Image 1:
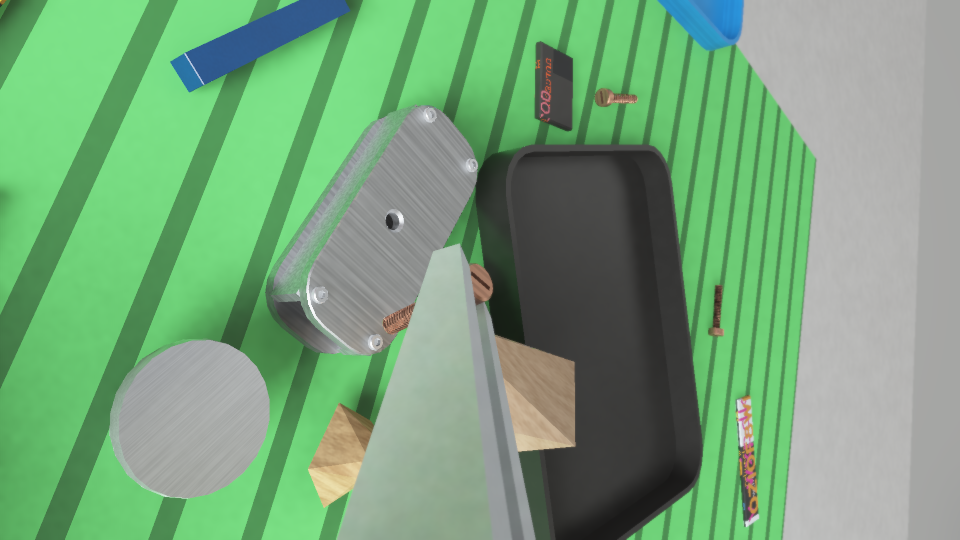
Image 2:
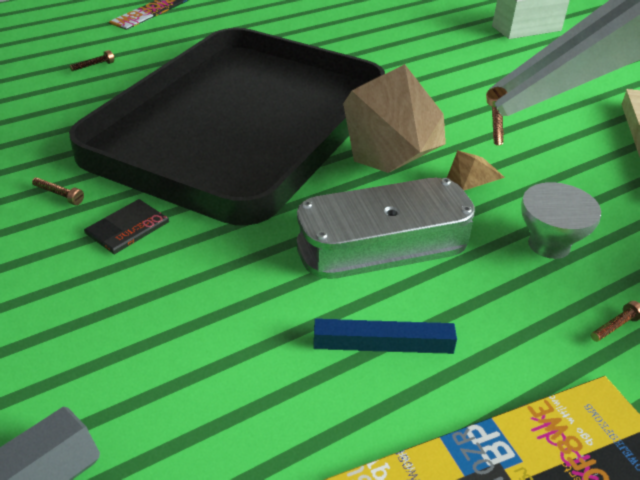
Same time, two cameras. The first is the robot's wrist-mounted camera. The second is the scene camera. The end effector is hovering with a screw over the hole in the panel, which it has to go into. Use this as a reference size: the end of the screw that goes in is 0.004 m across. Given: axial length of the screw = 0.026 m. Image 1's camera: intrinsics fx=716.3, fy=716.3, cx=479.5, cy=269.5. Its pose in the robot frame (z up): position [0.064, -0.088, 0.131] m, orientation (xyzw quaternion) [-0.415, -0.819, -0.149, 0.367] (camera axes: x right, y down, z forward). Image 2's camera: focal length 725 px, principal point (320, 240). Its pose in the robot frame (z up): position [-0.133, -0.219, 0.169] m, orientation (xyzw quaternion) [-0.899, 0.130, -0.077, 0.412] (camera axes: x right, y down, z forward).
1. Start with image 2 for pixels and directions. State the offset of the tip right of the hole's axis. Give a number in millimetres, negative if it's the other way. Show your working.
Tip at (498, 142), hole at (392, 211)
Gap along the axis ≈ 31.7 mm
Pushed straight in, it lands at (484, 206)
Its miss has a component of 89.8 px right
Scale that way ≈ 2.43 px/mm
Offset = 89.8 / 2.43 = 37.0 mm
So: 37.0
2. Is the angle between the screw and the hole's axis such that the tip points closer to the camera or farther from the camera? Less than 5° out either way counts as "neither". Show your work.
If it were straight, the screw would be seen about 59° from end-on
It's seen about 44° from end-on
Its rear end leans 59 - 44 = 15° closer to the camera, so its tip points farther from the camera
So: Farther
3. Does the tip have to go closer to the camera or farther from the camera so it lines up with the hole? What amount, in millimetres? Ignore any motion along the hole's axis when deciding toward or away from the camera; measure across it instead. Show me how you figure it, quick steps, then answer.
Image 2: tip at (498, 142), hole at (392, 211)
Image 1: tip at (389, 325), hole at (394, 220)
Let g be the gap along the axis, d the offset away from image 2's camera, and s the offset to the right in image 2
s ≈ 37.0 mm
In image 2 it looks 31.7 mm out along the axis: 0.79 g + 0.61 d - 0.05 s = 31.7
In image 1 it looks 21.0 mm across the axis (down is positive): 0.98 d + 0.2 s = 21.0
Solving: g = 31.8 mm, d = 13.9 mm
So: Closer, 13.9 mm
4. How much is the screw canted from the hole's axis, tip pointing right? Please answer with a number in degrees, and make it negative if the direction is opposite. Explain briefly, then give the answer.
Tip at (498, 142)
20 mm back along its center line: (497, 104)
If it were straight, that would be at (508, 96)
The difference has a component of 10.7 px left
At about 2.75 px/mm, that's 10.7 / 2.75 = 3.9 mm
Its rear end leans asin(3.9 / 20) = 11° that way, so its tip points right
So: 11
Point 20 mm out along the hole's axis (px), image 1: (446, 212)
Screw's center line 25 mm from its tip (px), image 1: (477, 282)
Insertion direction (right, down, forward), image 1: [-0.72, 0.06, 0.69]
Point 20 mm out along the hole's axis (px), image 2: (396, 171)
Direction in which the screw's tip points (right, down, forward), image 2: [0.22, 0.59, 0.78]
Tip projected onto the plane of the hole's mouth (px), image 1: (303, 326)
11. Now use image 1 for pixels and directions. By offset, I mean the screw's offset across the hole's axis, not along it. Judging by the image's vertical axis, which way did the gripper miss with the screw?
Down
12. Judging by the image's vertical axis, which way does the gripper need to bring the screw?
Up
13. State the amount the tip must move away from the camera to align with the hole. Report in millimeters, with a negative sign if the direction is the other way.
31.2
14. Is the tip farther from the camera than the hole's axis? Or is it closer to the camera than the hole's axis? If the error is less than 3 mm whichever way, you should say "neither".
Closer
